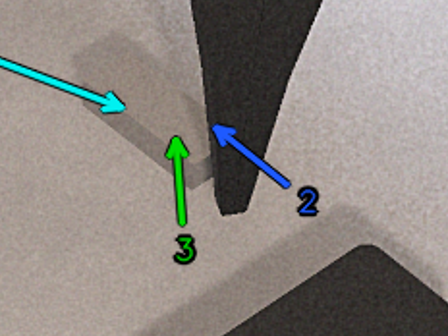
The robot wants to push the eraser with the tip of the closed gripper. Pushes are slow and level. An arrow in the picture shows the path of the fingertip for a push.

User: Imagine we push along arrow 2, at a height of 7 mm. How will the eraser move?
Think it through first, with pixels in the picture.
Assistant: The push goes from (286, 184) to (216, 128).
In the picture, it goes mostly left.
The center of mass is at (159, 119).
The push's line passes above the center of mass.
Pushing left, above the center of mass, turns it counterclockwise.
Answer: It slides, and turns counterclockwise by about 10° (seen from above).
